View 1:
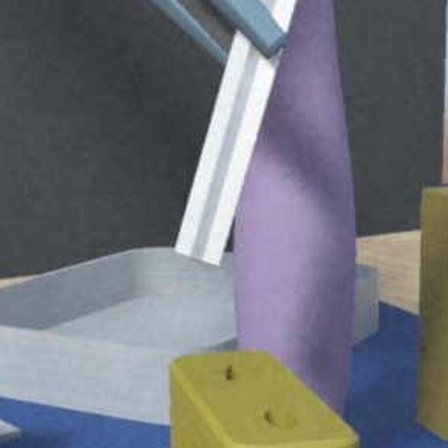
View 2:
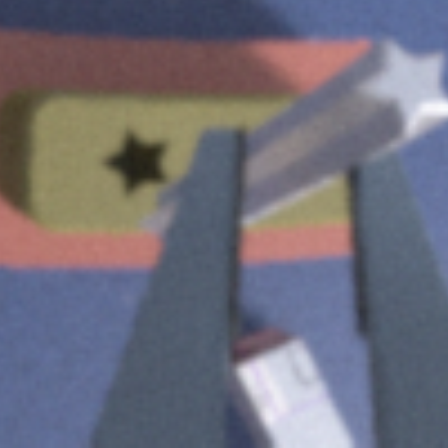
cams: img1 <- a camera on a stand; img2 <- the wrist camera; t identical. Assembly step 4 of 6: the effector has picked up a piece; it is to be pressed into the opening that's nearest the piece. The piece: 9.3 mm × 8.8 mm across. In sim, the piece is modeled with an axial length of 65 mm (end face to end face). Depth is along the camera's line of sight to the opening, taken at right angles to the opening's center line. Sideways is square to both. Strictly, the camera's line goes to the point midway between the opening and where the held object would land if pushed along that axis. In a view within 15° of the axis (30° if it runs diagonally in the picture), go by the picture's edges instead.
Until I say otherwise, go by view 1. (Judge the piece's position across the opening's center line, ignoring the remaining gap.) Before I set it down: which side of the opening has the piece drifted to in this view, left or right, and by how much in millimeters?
Left, 7.3 millimeters
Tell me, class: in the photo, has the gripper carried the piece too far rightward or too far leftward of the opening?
It has carried it too far leftward.
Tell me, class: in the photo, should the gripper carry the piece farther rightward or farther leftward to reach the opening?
It should carry it farther rightward.
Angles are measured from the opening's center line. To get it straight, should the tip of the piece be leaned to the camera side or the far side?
Lean it 4° to the far side.
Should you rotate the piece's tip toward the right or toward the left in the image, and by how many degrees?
Toward the right, 17°
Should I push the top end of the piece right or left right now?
Left
